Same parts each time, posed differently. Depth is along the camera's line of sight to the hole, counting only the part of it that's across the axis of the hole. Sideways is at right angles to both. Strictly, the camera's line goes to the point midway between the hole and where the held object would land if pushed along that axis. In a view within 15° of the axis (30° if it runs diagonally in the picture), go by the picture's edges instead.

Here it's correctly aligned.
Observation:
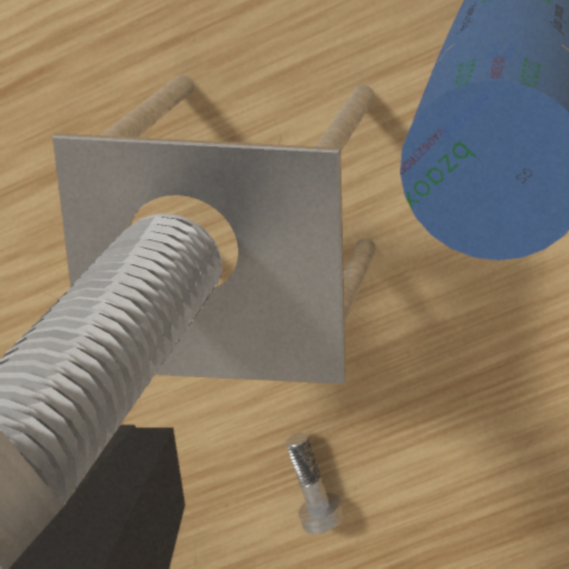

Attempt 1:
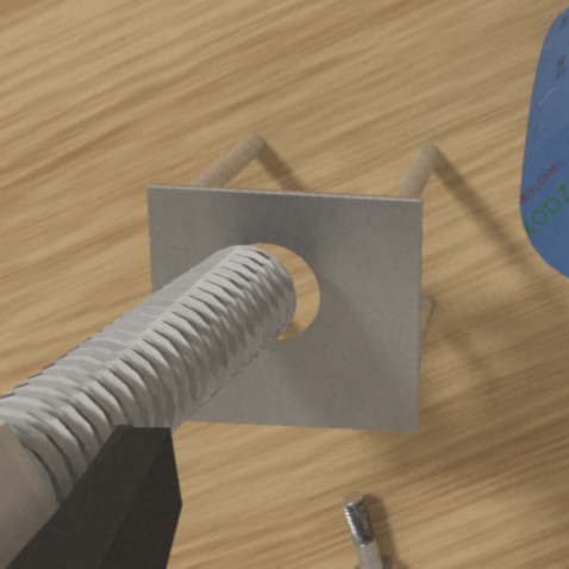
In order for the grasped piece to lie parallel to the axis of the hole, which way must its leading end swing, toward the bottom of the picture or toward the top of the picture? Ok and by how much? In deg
0.9 degrees up

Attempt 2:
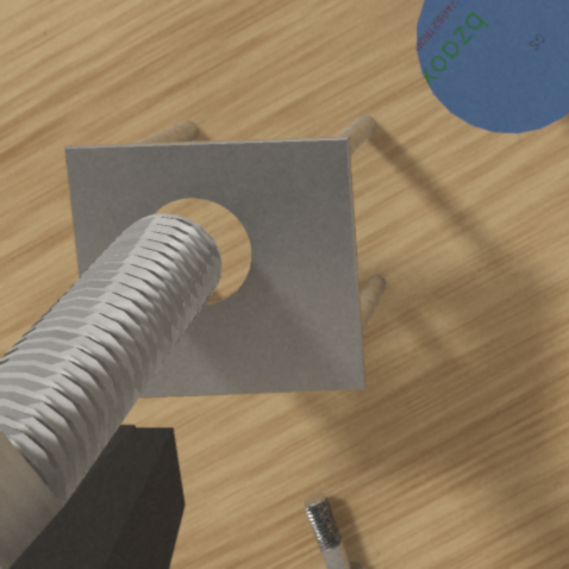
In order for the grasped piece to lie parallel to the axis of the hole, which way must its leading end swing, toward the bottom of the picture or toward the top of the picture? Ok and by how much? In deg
9.9 degrees down
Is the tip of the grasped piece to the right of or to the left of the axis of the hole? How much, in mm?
3 mm left

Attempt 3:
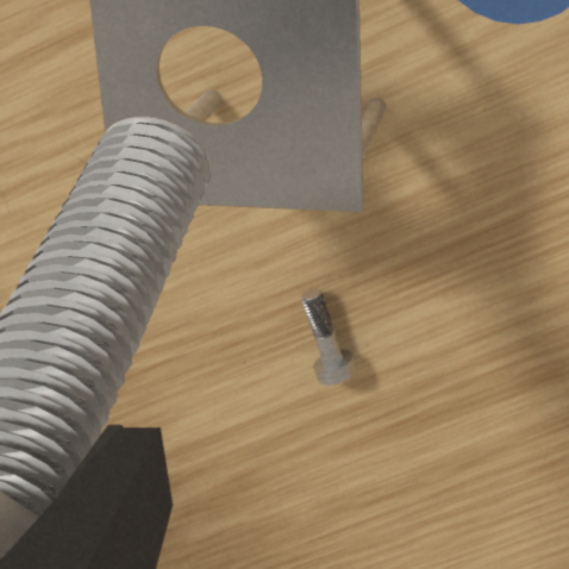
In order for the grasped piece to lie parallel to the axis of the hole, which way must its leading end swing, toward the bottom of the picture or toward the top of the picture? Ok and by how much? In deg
18.0 degrees down

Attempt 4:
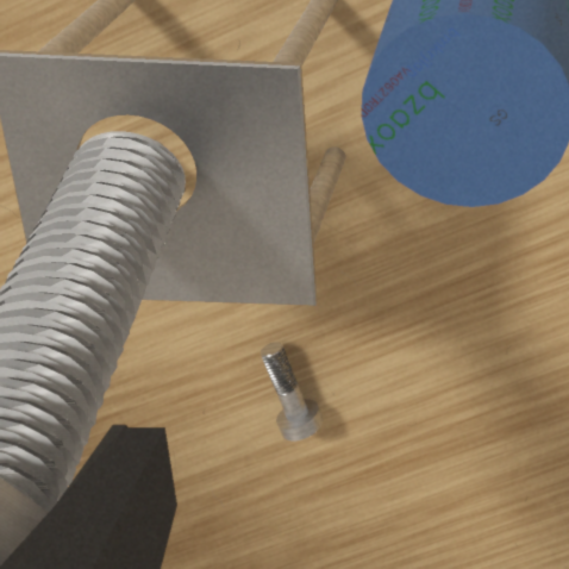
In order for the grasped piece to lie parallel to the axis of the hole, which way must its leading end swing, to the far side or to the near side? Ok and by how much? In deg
6.2 degrees to the far side
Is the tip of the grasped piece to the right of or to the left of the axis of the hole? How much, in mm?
0 mm

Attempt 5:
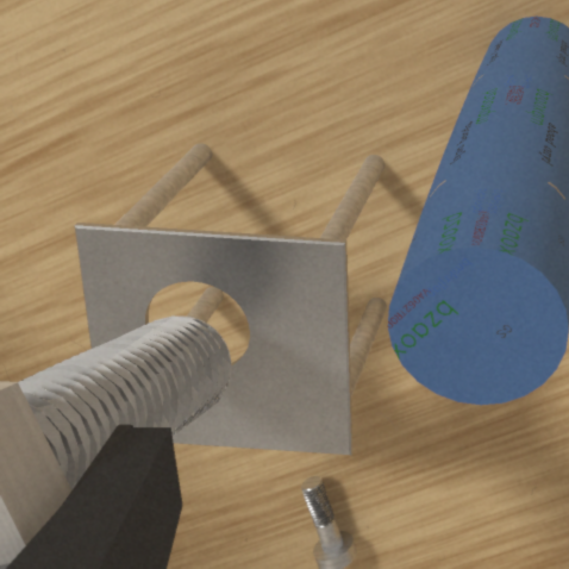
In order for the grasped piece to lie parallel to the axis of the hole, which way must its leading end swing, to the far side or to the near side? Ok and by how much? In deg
17.7 degrees to the near side
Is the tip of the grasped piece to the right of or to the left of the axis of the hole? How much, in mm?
2 mm right
